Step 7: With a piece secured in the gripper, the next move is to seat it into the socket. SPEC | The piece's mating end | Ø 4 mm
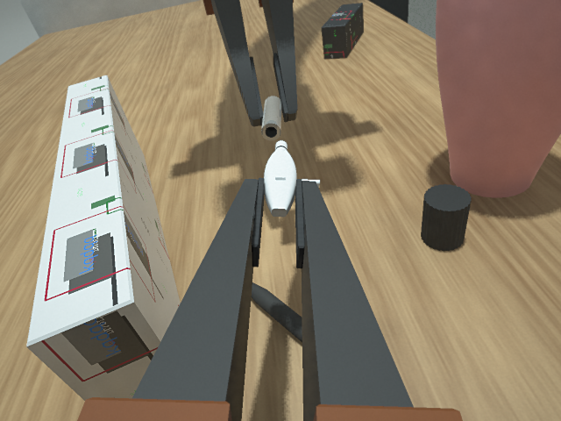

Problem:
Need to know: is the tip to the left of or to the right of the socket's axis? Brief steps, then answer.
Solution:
Tip at [281, 145], socket at [271, 132]
Gap along the axis ≈ 12.0 mm
Pushed straight in, it lands at [281, 128]
Its miss has a component of 10.7 px right
Scale that way ≈ 2.73 px/mm
Offset = 10.7 / 2.73 = 3.9 mm
Final answer: Right
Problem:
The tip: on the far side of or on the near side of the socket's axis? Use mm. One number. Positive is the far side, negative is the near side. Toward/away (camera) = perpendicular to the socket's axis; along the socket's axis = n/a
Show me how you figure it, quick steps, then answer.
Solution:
Tip at [281, 145], socket at [271, 132]
Gap along the axis ≈ 12.0 mm
Pushed straight in, it lands at [281, 128]
Its miss has a component of 4.1 px to the near side
Scale that way ≈ 2.45 px/mm
Offset = 4.1 / 2.45 = 1.7 mm
Final answer: -1.7
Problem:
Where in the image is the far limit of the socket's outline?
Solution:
[270, 137]
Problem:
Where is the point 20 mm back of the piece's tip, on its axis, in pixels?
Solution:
[280, 179]
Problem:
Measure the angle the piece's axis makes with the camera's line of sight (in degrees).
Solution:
30
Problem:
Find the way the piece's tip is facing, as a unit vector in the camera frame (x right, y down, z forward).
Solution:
[0.02, -0.64, 0.76]
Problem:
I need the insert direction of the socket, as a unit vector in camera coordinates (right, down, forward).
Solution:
[0.02, -0.64, 0.76]
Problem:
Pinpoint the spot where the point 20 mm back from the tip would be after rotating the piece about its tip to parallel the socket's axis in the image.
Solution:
[280, 179]
